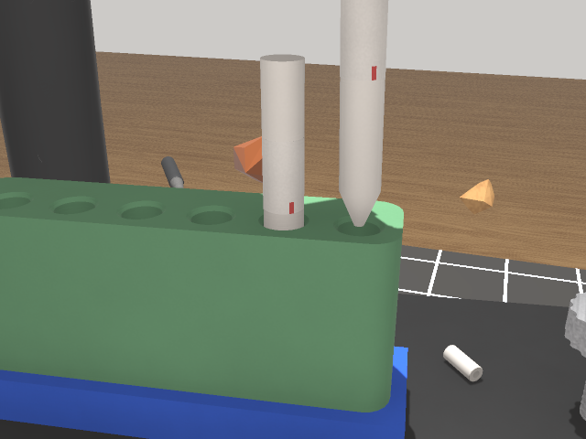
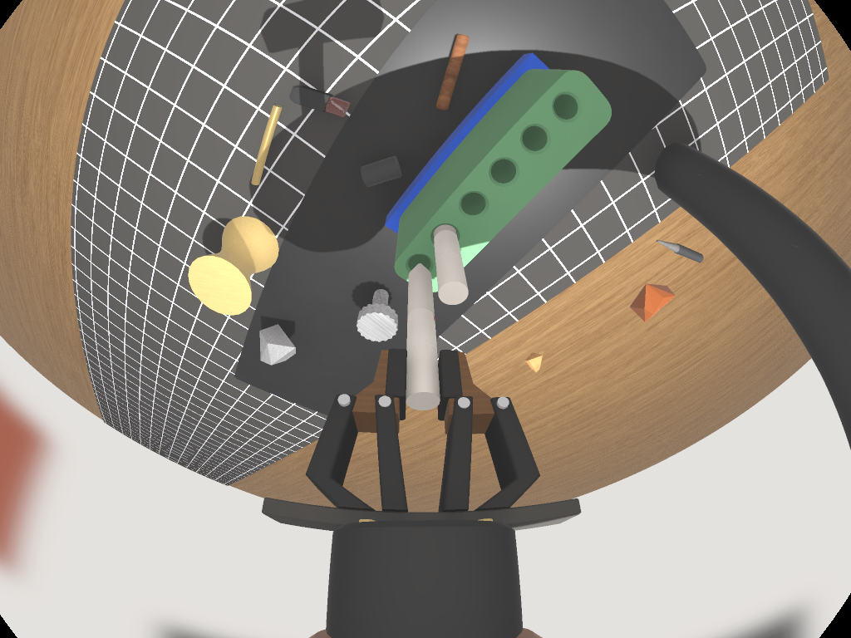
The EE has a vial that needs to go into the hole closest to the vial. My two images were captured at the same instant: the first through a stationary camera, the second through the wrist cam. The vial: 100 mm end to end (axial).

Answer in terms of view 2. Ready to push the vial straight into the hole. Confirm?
Yes. It's lined up and straight, so slide it straight in.
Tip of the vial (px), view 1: (359, 224)
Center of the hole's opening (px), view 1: (359, 225)
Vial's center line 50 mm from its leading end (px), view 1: (362, 75)
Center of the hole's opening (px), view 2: (419, 265)
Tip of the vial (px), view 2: (419, 265)
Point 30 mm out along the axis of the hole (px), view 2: (419, 295)
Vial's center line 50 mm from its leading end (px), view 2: (421, 318)
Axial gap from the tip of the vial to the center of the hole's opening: 0 mm
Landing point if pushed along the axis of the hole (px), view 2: (419, 265)
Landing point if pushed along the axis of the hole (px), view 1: (358, 225)
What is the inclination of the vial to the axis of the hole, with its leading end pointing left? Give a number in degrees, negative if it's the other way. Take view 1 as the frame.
-1
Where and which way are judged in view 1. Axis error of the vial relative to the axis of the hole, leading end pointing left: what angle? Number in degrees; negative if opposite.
-1
